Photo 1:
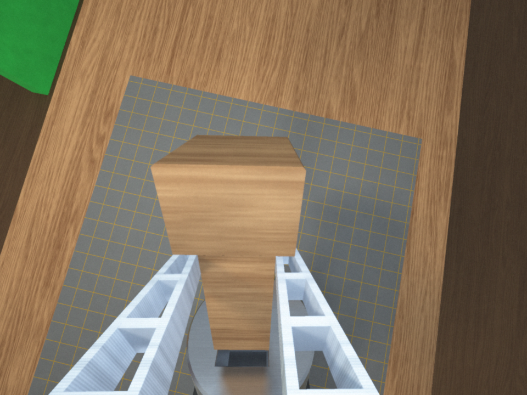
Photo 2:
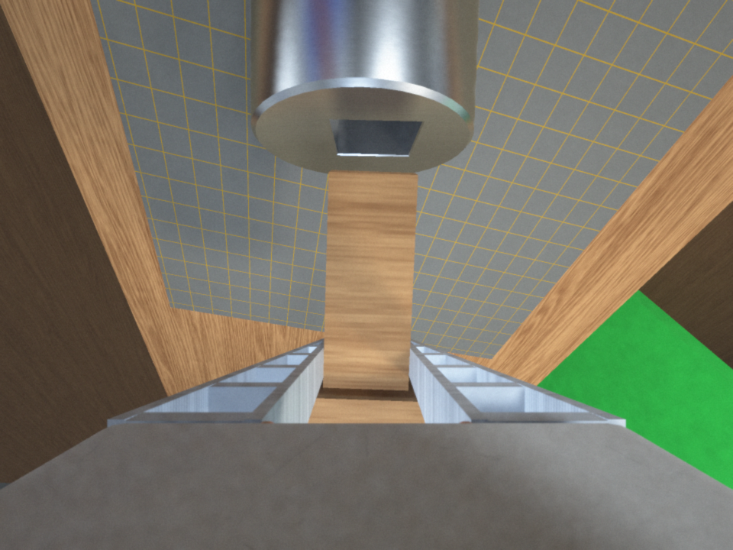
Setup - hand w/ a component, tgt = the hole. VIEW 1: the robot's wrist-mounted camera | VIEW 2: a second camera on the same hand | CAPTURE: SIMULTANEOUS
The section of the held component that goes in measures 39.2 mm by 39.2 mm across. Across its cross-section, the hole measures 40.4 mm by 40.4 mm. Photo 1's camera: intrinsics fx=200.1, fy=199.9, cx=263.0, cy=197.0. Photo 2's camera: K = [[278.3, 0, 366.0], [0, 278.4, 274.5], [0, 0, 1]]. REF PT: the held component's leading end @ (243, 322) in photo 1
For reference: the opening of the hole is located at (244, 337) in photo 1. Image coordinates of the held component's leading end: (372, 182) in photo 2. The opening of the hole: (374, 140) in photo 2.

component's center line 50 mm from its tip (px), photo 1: (242, 280)
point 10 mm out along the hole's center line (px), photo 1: (243, 330)
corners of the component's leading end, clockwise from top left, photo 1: (224, 301), (266, 301), (267, 349), (216, 348)
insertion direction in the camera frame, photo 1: [-0.01, 0.88, 0.47]
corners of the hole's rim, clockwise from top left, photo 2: (329, 120), (422, 122), (408, 156), (338, 154)
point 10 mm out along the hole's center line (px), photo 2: (373, 161)
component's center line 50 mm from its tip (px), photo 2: (369, 280)
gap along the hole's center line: 20.7 mm
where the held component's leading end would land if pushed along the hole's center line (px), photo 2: (373, 140)
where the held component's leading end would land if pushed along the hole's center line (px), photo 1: (244, 337)
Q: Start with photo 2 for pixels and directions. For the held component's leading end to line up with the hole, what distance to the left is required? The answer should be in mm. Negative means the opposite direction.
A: -0.5
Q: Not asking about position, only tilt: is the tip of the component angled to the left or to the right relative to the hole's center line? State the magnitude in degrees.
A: right, 0.9°
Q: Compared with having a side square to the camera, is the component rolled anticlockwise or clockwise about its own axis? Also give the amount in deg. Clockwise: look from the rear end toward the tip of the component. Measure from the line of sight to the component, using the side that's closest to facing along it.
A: clockwise, 0.7°
